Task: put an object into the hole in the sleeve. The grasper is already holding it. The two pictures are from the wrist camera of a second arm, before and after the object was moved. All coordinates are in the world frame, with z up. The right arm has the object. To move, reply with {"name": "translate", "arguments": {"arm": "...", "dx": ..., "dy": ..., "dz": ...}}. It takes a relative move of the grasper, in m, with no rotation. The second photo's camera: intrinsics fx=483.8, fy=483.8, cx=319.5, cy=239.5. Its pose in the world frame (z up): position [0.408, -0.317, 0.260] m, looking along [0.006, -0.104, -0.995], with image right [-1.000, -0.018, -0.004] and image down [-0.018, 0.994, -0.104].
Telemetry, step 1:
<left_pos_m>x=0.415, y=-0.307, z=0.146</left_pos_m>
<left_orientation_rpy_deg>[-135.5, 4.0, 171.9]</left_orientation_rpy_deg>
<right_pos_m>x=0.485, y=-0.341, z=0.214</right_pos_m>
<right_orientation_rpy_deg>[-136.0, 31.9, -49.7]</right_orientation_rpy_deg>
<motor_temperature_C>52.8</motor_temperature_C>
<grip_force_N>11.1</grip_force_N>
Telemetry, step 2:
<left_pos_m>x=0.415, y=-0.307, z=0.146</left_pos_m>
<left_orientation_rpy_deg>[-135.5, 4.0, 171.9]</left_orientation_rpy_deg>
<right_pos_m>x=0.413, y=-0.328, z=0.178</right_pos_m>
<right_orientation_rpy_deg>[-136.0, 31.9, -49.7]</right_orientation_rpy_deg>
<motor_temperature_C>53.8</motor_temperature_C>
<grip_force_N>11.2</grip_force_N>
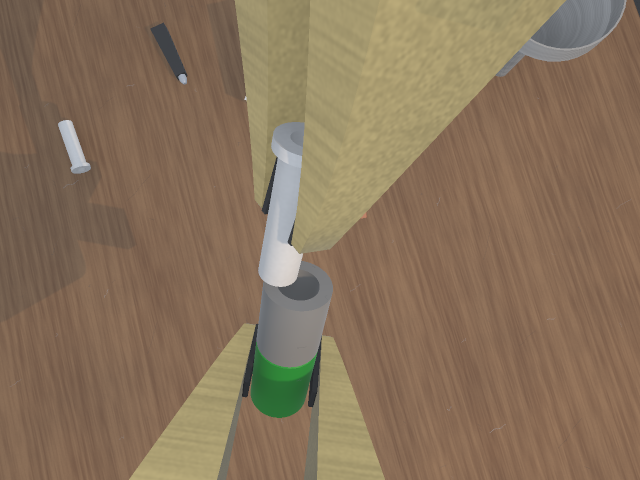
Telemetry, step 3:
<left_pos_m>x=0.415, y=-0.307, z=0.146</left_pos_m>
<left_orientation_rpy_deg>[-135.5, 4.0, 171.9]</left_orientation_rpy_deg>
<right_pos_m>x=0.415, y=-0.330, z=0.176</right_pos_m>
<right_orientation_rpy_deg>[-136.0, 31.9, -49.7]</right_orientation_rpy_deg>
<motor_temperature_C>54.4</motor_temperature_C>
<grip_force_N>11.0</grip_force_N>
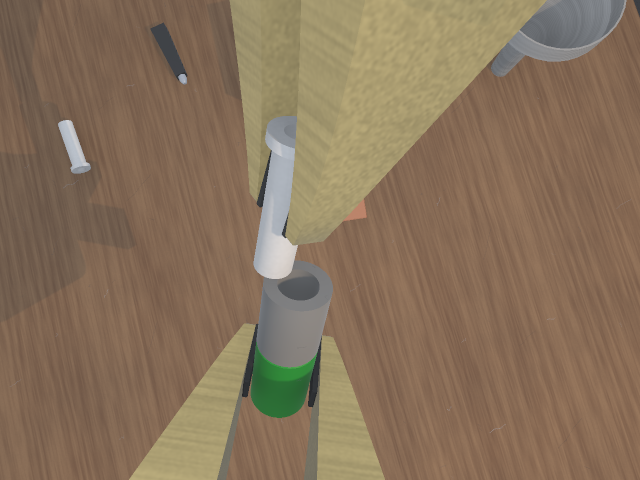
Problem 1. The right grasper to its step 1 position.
{"name": "translate", "arguments": {"arm": "right", "dx": 0.070, "dy": -0.011, "dz": 0.038}}
